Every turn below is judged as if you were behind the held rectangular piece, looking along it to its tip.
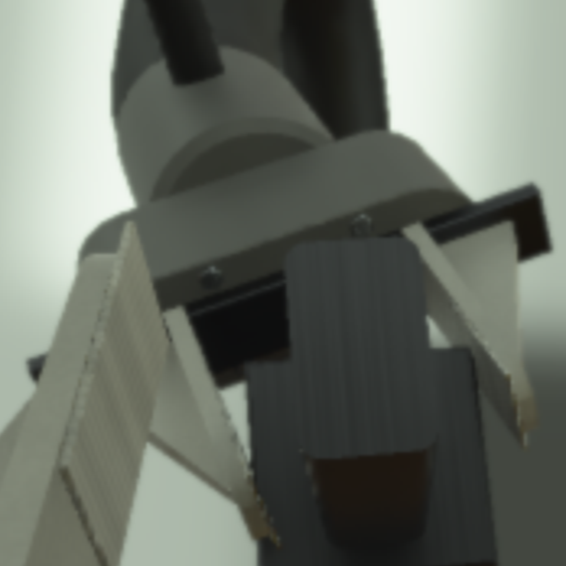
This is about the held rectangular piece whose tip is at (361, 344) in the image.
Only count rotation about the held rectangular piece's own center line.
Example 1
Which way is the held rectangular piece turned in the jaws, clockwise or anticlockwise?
anticlockwise

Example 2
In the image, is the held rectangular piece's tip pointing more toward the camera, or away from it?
toward

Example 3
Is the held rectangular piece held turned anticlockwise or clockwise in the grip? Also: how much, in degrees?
anticlockwise, 17°
